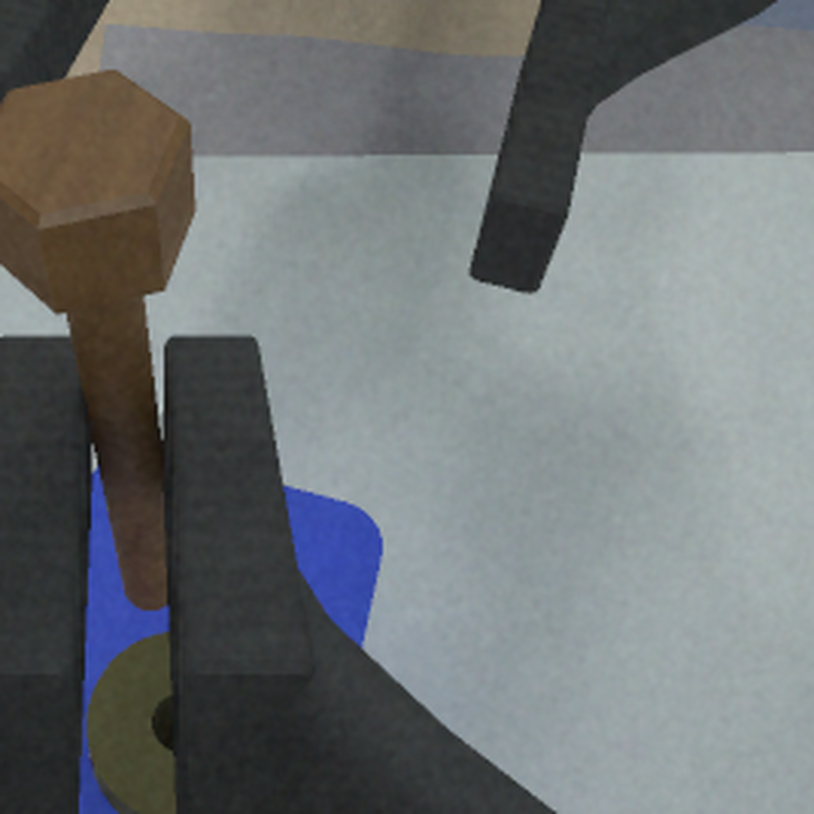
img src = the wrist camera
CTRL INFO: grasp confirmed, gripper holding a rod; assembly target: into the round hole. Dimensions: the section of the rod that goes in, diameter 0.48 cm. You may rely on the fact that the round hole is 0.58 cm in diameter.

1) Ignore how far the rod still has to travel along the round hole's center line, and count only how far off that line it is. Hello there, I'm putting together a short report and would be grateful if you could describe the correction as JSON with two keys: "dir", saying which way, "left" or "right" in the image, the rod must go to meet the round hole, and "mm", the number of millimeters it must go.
{"dir": "right", "mm": 3}

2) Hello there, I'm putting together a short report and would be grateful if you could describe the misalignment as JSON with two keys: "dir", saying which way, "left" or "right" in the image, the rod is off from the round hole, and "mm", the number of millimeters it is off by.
{"dir": "left", "mm": 3}

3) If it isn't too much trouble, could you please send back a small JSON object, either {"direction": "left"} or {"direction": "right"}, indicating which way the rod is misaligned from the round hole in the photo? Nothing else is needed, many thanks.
{"direction": "left"}

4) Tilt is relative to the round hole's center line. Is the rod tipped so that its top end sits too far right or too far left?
left

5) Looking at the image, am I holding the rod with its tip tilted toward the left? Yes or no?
No

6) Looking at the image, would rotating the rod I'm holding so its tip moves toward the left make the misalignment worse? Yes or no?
No

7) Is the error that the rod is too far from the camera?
Yes

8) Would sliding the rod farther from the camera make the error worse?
Yes
